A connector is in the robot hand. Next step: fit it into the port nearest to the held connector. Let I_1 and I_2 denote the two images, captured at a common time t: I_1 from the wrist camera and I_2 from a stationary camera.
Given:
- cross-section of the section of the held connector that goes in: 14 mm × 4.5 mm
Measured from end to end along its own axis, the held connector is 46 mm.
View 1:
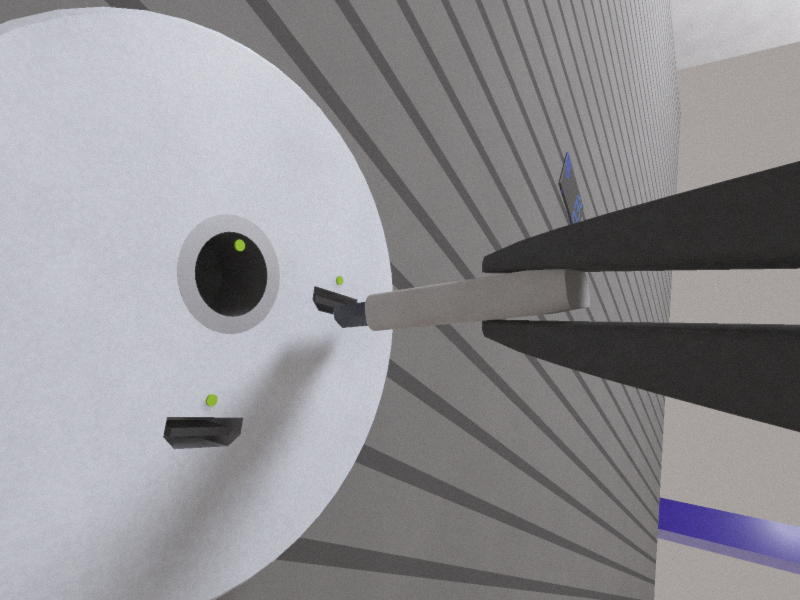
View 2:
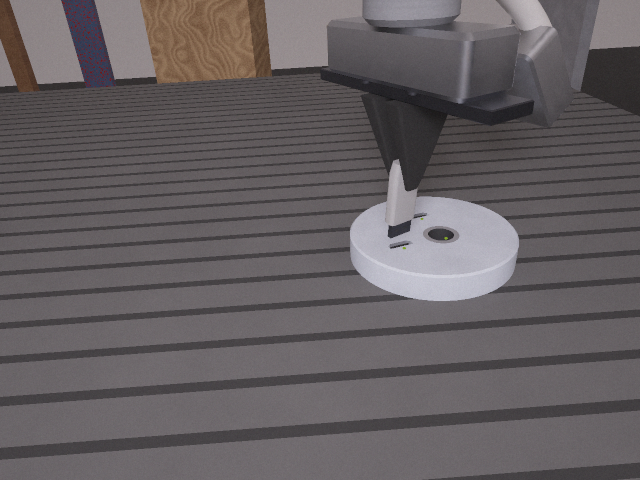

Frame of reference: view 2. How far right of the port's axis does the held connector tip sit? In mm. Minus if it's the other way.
-1
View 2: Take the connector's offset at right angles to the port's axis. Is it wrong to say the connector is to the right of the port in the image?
Yes
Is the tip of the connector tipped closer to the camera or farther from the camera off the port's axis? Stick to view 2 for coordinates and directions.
Farther
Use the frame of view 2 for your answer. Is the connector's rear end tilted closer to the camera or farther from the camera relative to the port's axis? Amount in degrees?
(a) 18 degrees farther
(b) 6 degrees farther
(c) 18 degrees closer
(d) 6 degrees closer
d
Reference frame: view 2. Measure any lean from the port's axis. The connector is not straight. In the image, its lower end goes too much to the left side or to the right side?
left
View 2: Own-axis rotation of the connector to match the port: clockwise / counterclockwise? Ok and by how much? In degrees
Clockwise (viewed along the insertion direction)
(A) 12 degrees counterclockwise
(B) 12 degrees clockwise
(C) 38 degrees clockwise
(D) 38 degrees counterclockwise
B
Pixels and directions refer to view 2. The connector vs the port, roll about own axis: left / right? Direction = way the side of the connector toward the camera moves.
Right
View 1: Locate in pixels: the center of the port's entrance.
(335, 303)
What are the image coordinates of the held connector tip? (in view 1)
(355, 316)
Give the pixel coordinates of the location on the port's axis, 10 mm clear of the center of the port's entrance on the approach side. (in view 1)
(371, 304)
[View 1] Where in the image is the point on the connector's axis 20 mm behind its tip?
(437, 306)
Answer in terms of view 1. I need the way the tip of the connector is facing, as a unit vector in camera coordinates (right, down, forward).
[-0.82, 0.12, 0.56]
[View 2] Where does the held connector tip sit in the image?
(397, 233)
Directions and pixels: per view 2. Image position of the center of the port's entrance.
(399, 244)
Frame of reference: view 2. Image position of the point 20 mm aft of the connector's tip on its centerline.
(401, 203)
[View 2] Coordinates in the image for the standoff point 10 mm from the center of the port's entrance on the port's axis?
(400, 228)
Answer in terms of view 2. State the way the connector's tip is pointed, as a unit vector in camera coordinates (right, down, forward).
[0.00, 0.81, 0.59]
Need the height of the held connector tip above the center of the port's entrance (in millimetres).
6
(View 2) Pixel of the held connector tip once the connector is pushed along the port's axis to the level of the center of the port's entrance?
(397, 242)
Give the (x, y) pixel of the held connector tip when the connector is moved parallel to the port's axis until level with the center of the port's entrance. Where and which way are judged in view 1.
(334, 315)
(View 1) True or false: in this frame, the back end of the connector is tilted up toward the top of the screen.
True
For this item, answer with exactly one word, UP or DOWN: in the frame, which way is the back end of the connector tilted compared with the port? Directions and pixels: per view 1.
UP
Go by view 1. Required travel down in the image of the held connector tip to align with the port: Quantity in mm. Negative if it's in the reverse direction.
-3
